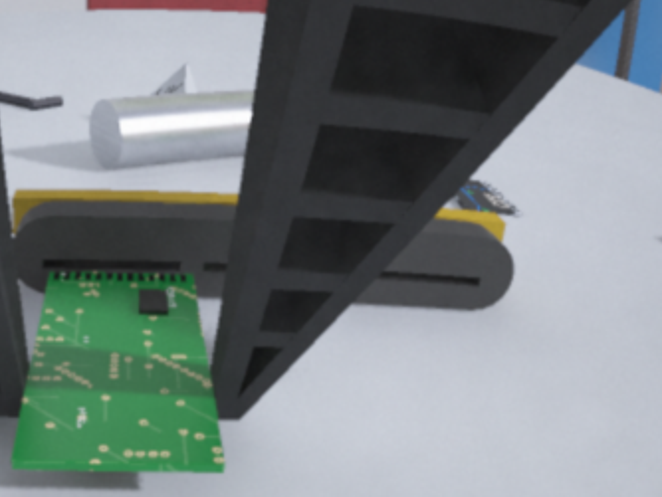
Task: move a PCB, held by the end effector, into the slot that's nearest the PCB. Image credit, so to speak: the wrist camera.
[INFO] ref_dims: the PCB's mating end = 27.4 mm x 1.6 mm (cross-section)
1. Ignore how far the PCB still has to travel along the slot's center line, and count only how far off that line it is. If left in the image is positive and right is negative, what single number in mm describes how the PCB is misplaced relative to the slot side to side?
-2 mm
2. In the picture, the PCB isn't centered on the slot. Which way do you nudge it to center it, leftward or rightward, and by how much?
Leftward, 2 mm
